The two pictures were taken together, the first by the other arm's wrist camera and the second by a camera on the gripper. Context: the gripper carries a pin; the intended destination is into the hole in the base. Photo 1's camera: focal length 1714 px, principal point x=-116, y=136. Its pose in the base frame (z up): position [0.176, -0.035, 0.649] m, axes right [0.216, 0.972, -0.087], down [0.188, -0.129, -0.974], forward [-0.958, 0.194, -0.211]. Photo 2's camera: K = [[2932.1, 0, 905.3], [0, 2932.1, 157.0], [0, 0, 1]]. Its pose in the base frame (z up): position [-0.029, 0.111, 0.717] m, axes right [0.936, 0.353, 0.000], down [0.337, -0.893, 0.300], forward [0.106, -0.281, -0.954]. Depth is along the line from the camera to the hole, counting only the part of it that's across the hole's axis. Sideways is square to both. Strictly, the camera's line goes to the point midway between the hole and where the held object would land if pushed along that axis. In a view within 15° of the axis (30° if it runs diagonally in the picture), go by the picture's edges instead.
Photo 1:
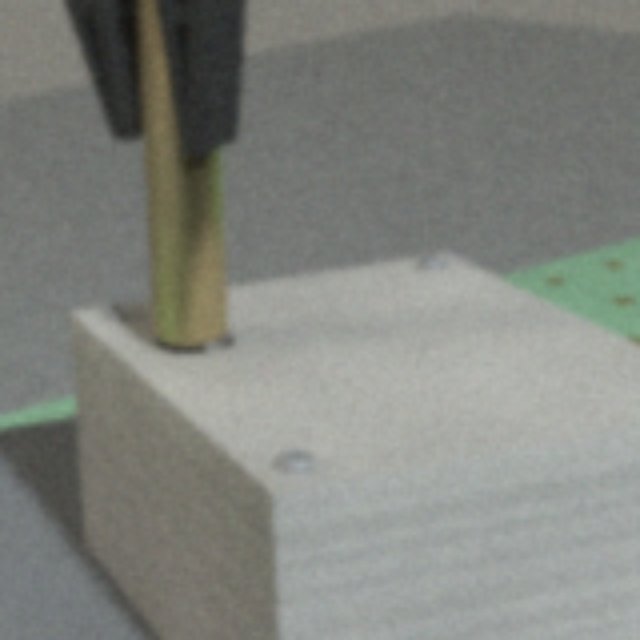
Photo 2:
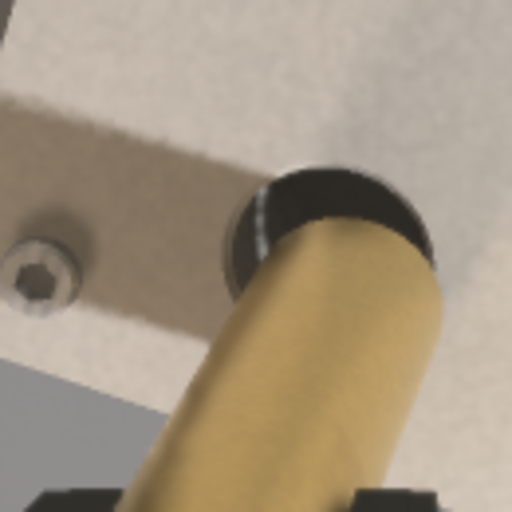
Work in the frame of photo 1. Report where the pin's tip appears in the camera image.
x=190, y=333
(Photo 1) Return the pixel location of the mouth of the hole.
x=194, y=340
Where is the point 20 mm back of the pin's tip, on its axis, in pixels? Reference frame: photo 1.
x=184, y=193
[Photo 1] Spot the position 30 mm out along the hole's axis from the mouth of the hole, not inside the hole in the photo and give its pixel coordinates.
x=183, y=130
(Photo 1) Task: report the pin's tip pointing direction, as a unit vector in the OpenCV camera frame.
[0.08, 0.97, 0.22]
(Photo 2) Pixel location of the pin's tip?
x=349, y=305
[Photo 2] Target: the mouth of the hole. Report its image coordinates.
x=328, y=262
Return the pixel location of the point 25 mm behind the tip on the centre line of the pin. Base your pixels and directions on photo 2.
x=255, y=496
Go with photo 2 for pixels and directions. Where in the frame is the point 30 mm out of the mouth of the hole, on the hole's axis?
x=201, y=487
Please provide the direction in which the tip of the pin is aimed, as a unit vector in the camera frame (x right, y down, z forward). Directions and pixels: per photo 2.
[-0.01, -0.30, 0.95]
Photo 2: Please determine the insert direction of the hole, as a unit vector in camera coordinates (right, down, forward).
[0.00, -0.30, 0.95]
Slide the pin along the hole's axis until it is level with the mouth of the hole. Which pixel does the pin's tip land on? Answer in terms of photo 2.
x=354, y=294
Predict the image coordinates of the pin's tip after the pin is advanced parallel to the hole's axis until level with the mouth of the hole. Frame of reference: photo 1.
x=191, y=346
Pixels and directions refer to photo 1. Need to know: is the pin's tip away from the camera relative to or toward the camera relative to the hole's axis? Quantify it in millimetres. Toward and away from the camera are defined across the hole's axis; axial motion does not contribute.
Toward, 2 mm
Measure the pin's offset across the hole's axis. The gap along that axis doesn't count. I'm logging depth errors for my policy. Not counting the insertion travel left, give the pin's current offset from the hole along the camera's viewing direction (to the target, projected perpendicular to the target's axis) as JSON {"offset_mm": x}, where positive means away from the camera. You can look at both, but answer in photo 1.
{"offset_mm": -2}
